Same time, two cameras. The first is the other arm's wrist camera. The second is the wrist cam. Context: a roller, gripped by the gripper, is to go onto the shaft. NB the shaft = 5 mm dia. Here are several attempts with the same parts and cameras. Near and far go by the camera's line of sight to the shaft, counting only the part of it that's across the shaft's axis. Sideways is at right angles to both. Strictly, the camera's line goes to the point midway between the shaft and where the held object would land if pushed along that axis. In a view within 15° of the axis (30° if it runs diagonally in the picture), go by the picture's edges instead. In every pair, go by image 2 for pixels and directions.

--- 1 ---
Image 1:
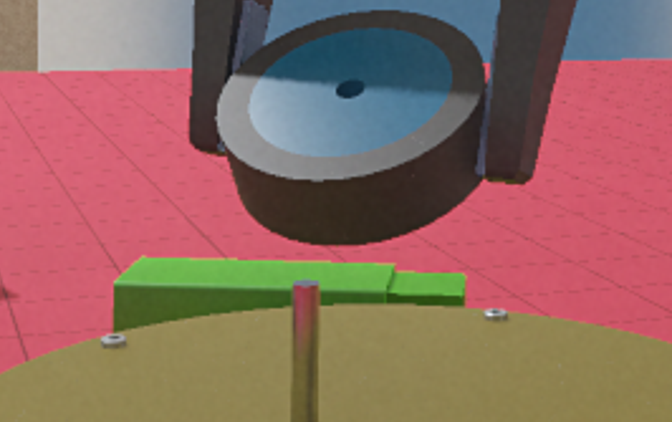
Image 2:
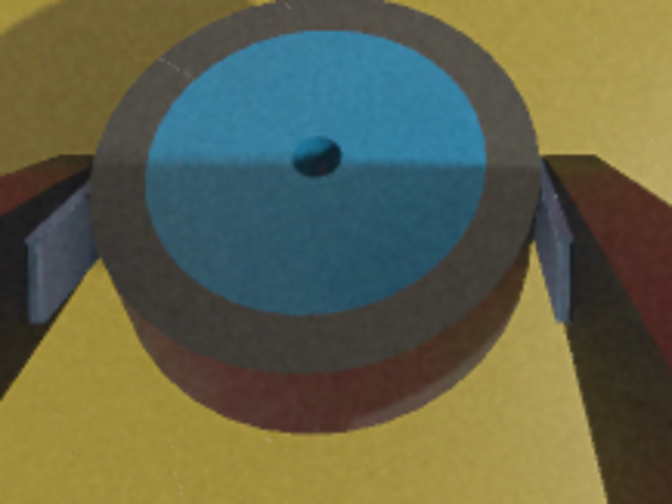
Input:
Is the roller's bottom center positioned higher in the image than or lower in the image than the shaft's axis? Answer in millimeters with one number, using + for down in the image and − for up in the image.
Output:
7.8

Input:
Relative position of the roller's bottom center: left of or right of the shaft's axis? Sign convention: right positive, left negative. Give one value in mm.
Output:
-8.2

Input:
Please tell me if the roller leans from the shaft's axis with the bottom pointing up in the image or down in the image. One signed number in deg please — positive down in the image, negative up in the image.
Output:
32
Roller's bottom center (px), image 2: (327, 232)
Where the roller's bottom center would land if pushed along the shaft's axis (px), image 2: (340, 226)
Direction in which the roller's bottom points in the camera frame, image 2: [0.00, 0.68, 0.73]

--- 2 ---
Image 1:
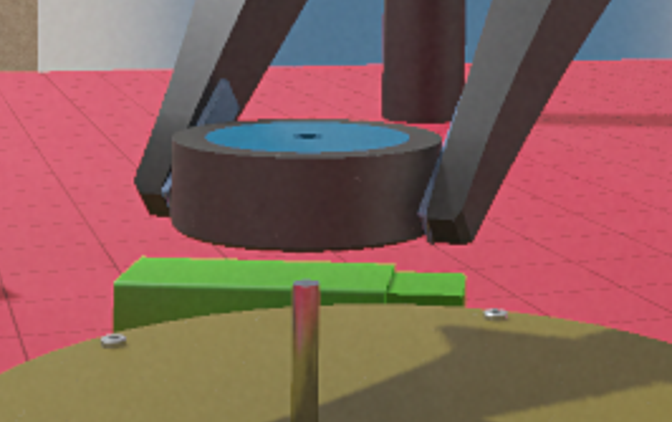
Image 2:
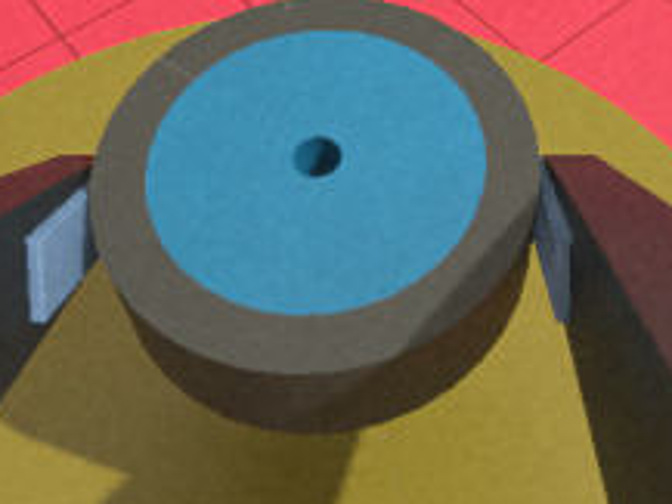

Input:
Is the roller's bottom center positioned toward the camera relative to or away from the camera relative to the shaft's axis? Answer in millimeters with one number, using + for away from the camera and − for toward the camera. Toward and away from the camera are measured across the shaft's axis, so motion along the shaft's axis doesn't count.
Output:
0.0

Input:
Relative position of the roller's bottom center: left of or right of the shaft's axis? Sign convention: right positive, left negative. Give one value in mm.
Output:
0.0

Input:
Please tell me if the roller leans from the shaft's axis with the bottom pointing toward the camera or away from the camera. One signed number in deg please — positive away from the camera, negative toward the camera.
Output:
0
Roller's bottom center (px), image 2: (327, 232)
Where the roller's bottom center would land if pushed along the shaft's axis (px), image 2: (334, 276)
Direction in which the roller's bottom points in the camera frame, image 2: [0.00, 0.68, 0.73]

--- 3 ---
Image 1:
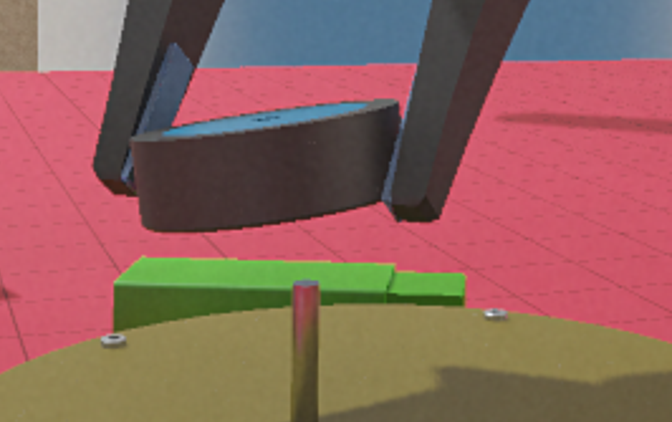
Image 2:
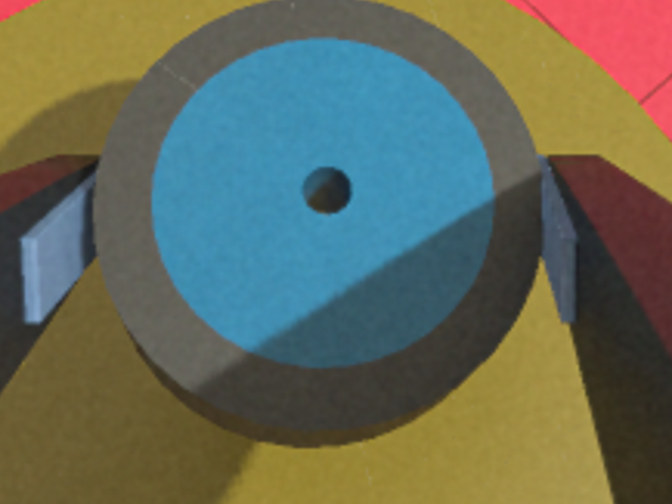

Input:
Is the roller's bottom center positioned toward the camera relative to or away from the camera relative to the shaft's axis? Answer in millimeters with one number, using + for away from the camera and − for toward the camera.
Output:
1.2

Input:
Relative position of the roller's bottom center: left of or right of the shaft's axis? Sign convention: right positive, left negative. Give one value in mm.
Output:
5.3
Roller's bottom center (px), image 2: (318, 232)
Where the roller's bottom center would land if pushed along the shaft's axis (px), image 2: (328, 263)
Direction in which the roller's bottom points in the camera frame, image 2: [-0.16, 0.48, 0.86]

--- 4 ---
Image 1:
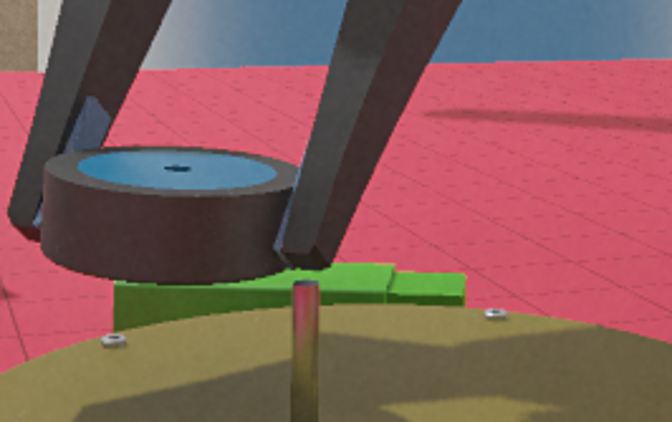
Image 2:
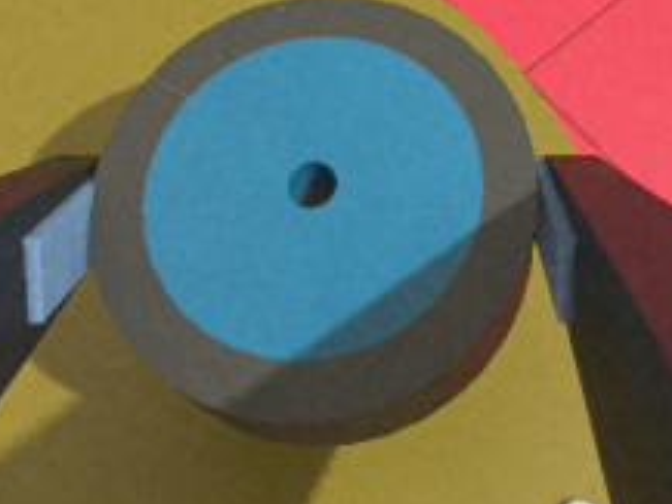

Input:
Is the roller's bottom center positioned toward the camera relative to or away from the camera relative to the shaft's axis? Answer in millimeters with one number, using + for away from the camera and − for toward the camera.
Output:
-15.9

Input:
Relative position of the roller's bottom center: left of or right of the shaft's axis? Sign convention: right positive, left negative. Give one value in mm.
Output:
23.4
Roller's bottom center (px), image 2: (332, 233)
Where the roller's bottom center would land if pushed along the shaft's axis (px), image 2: (334, 240)
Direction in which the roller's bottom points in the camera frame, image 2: [0.06, 0.52, 0.85]
